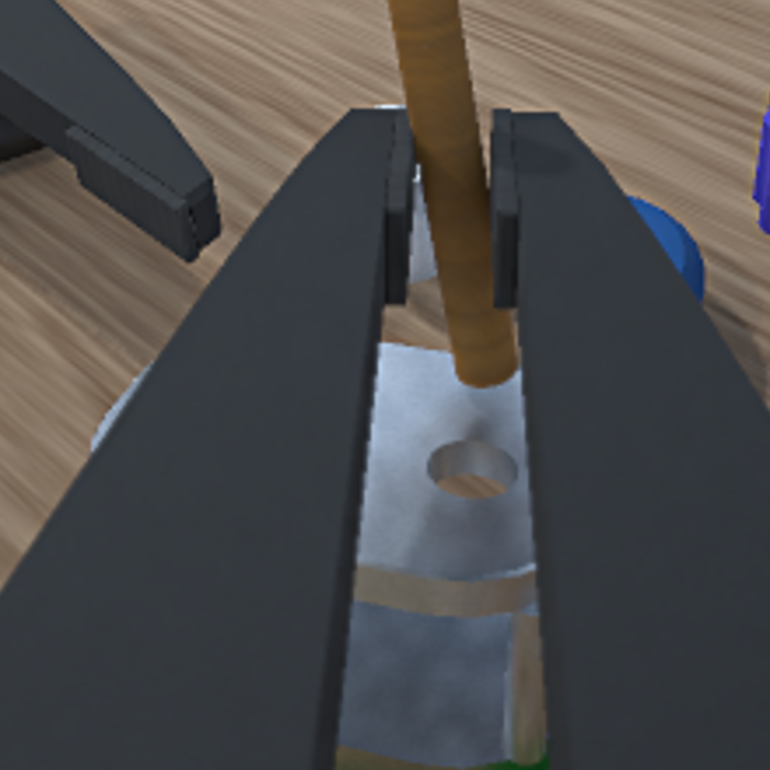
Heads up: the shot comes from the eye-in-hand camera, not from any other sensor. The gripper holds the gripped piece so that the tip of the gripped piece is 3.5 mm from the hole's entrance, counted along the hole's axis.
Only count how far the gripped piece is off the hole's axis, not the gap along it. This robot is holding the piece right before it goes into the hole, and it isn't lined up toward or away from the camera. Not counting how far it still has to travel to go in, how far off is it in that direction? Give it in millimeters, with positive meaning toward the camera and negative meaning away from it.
-16.7 mm

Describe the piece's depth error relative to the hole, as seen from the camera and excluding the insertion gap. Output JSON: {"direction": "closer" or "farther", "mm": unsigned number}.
{"direction": "farther", "mm": 16.7}

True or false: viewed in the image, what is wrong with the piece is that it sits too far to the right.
True

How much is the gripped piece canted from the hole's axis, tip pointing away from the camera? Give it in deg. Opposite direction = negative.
3

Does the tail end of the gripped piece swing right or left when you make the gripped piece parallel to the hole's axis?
right

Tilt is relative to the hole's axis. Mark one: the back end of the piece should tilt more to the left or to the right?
right
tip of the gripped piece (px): [487, 368]
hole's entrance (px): [472, 468]
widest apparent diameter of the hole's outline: 92 px
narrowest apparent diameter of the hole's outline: 58 px
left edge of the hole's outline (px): [426, 464]
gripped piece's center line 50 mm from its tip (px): [426, 21]
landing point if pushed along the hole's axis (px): [485, 391]
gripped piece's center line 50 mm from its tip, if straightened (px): [505, 11]
